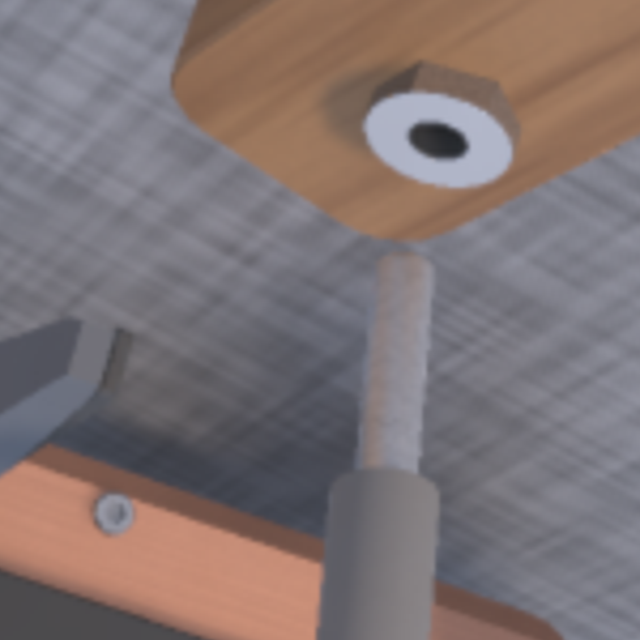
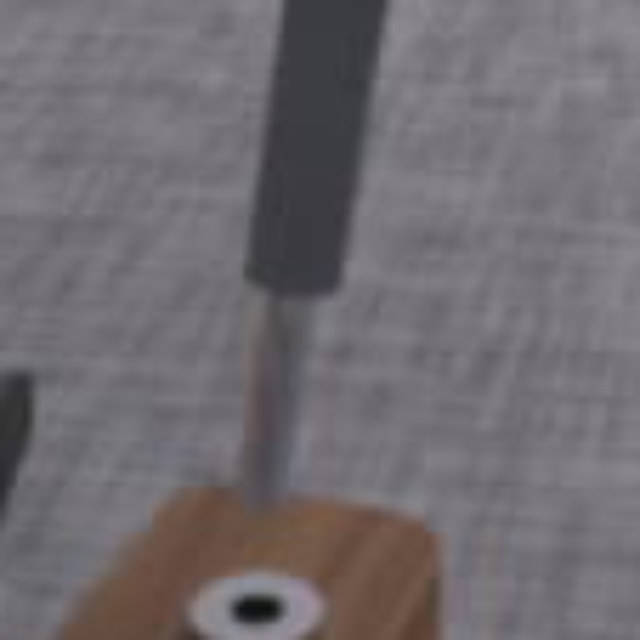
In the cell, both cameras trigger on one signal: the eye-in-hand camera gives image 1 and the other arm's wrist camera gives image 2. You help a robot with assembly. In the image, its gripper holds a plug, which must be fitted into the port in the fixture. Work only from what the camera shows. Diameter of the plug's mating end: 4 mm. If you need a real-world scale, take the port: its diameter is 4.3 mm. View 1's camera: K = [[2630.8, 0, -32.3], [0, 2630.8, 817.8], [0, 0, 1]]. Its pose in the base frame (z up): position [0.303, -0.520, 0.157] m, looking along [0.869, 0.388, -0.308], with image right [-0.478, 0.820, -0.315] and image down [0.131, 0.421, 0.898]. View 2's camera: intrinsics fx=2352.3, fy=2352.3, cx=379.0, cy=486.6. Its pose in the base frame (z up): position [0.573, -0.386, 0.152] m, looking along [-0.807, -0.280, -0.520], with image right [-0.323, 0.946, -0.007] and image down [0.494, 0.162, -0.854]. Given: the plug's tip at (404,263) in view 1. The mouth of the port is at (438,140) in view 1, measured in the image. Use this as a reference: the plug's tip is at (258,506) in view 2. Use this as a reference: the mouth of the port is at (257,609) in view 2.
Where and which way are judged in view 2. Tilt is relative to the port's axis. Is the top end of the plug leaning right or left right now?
Right
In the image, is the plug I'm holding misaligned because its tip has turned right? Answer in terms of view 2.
No
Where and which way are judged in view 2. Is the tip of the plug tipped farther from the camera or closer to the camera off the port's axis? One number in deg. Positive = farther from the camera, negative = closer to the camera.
-6
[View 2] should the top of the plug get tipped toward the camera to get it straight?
yes
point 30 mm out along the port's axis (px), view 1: (316,522)
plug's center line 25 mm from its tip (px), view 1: (376,591)
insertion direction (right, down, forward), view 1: [0.32, -0.90, 0.31]
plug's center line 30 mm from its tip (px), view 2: (318,115)
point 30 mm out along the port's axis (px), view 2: (242,252)
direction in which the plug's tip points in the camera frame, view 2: [-0.16, 0.89, 0.42]
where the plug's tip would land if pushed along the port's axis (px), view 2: (262,613)
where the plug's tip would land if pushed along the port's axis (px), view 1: (441,146)
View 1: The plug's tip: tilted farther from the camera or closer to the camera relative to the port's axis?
farther
